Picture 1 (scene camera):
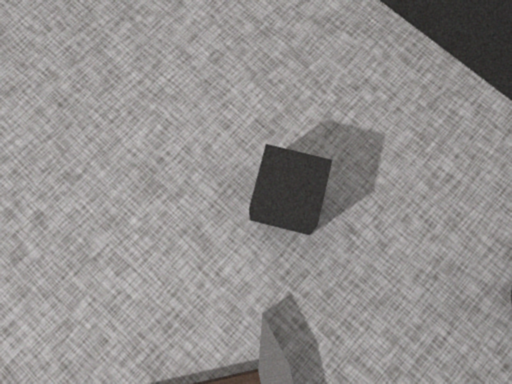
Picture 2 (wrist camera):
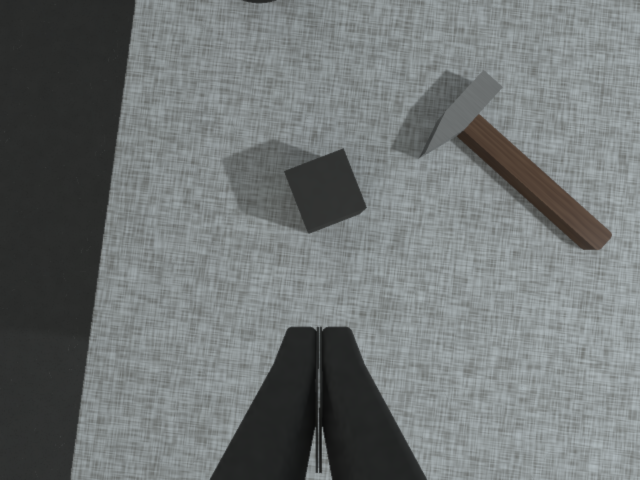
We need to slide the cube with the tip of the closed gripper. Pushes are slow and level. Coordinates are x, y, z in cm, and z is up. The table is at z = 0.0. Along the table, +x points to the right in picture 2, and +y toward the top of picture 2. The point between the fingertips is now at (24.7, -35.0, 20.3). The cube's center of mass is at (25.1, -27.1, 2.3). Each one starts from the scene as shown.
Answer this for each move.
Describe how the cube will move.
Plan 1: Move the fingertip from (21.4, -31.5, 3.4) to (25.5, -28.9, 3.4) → It slides, and turns counterclockwise by about 40° (seen from above).
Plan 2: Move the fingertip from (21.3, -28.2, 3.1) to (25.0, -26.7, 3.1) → It slides, and turns clockwise by about 20° (seen from above).
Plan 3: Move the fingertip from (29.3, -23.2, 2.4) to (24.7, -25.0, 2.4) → It slides, and turns counterclockwise by about 40° (seen from above).
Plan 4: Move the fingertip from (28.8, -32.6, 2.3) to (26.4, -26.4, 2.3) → It slides, and turns counterclockwise by about 45° (seen from above).
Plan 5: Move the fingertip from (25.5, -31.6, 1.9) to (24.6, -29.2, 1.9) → It slides, and turns clockwise by about 20° (seen from above).
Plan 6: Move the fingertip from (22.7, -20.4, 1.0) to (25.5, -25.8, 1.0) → It slides, and turns clockwise by about 20° (seen from above).
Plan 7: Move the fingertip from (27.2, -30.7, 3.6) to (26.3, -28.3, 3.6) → It slides, and turns counterclockwise by about 5° (seen from above).
